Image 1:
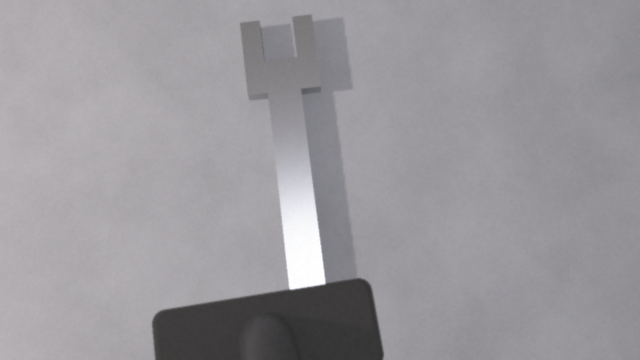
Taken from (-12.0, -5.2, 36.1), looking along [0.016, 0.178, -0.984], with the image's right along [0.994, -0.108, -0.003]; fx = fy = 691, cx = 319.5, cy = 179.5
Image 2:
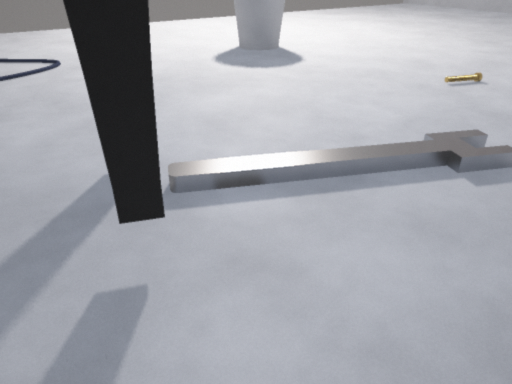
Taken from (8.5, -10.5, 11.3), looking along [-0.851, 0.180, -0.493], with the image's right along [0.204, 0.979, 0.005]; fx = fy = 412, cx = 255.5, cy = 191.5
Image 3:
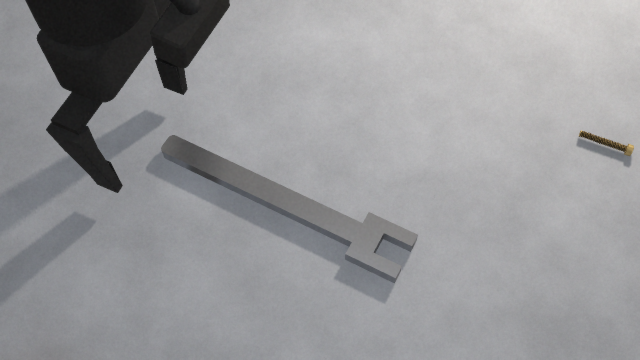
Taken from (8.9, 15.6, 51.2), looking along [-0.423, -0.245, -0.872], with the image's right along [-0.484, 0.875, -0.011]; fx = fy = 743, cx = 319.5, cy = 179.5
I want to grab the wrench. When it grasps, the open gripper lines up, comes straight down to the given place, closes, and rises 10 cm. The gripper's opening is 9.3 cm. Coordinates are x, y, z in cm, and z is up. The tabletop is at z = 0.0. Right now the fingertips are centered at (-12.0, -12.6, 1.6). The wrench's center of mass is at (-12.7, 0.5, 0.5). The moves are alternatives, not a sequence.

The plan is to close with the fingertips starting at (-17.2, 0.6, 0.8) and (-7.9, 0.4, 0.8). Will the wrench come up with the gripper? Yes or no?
Yes

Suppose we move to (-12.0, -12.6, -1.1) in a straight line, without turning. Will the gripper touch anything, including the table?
Yes

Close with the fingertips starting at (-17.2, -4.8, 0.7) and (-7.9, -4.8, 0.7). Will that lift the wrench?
Yes

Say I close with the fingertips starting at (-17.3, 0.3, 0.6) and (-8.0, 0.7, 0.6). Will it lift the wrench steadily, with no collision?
Yes.

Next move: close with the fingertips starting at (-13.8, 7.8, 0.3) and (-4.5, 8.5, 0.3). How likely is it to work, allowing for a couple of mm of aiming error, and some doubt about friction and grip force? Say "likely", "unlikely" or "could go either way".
unlikely

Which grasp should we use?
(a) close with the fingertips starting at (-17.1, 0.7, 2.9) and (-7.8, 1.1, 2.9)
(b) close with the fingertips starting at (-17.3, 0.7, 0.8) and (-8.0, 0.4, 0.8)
(b)

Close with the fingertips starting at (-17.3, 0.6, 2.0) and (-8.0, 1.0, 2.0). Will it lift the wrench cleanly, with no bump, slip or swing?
No.
